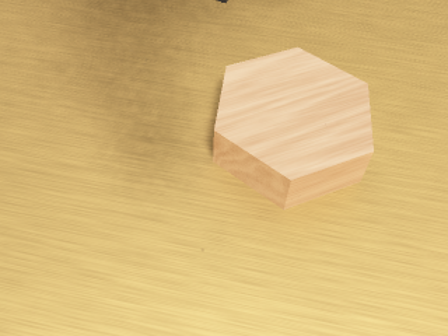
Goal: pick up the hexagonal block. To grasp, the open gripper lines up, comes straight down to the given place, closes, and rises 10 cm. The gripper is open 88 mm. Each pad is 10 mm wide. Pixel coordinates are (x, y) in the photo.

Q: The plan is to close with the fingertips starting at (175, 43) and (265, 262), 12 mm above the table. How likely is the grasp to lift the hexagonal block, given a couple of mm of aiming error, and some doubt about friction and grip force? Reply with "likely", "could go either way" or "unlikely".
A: unlikely
